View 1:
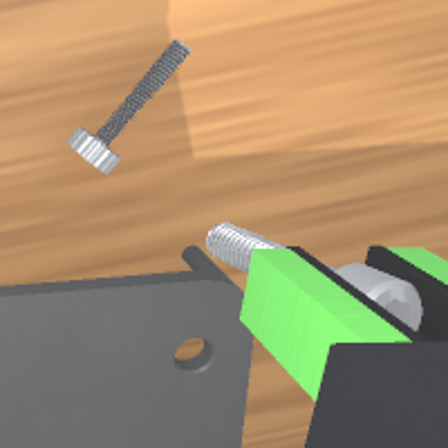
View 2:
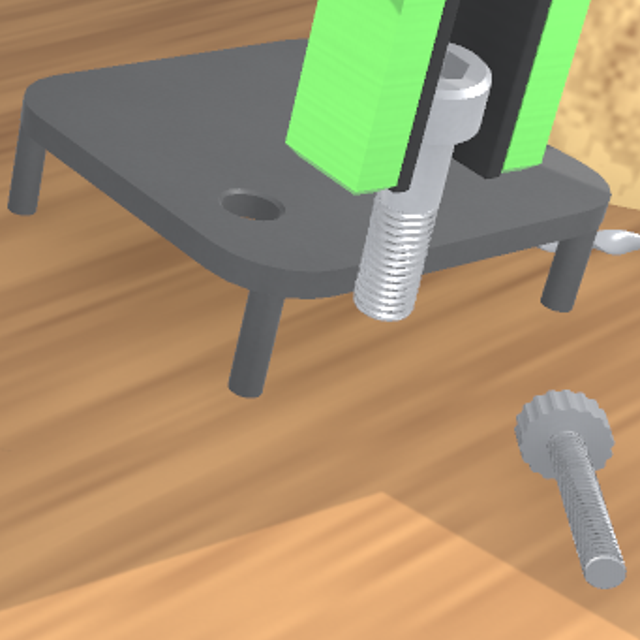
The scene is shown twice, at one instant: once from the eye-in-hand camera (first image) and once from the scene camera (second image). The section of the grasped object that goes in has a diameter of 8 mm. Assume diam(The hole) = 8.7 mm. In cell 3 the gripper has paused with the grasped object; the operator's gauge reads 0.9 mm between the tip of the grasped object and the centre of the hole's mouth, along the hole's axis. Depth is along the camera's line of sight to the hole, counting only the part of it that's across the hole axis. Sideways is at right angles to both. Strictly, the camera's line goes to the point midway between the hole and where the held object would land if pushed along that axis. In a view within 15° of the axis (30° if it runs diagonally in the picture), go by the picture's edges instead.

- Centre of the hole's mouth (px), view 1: (194, 356)
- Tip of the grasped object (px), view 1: (221, 239)
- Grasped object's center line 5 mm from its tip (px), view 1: (237, 246)
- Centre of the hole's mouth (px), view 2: (251, 204)
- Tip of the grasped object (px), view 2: (382, 303)
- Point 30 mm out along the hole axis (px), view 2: (293, 16)
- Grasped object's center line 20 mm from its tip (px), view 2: (410, 185)
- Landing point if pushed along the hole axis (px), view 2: (381, 308)
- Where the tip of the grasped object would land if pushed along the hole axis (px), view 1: (219, 237)
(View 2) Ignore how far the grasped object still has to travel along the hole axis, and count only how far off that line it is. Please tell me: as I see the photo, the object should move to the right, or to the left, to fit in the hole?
To the left
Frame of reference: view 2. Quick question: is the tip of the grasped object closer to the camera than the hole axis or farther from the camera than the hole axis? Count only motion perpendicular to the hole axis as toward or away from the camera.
Closer
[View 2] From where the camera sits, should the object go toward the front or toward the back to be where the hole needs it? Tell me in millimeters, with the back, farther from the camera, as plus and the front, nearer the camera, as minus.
+21.9 mm
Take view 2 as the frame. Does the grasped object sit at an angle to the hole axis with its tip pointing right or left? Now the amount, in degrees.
Right, 1.7 degrees
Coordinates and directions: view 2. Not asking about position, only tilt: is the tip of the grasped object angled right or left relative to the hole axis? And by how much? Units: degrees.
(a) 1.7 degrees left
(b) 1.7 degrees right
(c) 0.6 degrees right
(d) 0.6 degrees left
b
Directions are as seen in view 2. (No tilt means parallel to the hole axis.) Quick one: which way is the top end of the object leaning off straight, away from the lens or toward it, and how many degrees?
Toward the lens, 11.8°
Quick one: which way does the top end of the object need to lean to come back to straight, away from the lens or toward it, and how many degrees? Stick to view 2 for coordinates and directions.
Away from the lens, 11.8°
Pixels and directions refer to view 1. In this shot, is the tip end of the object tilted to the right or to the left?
It's tilted to the left.
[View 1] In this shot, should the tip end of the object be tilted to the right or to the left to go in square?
It should be tilted to the right.
